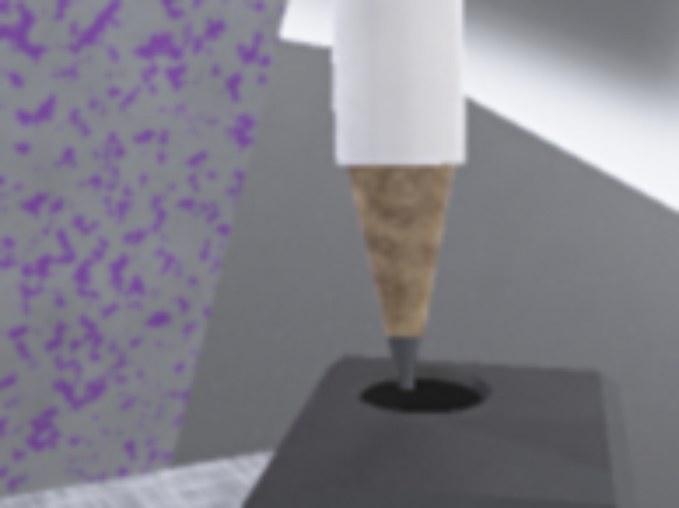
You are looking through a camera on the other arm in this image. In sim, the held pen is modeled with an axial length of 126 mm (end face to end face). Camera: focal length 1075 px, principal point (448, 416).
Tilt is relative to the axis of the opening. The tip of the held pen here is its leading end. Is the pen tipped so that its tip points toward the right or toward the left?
Its tip points toward the right.
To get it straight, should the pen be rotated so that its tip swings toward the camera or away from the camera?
Away from the camera
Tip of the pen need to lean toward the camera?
No
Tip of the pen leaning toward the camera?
Yes
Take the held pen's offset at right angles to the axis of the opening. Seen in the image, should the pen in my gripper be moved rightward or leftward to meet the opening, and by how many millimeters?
Rightward, 1.3 mm
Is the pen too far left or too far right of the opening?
left
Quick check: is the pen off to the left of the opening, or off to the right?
It's off to the left.
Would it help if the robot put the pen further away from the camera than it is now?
Yes
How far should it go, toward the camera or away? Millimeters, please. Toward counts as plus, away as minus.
-5.0 mm
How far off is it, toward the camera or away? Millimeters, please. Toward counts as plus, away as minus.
+5.0 mm
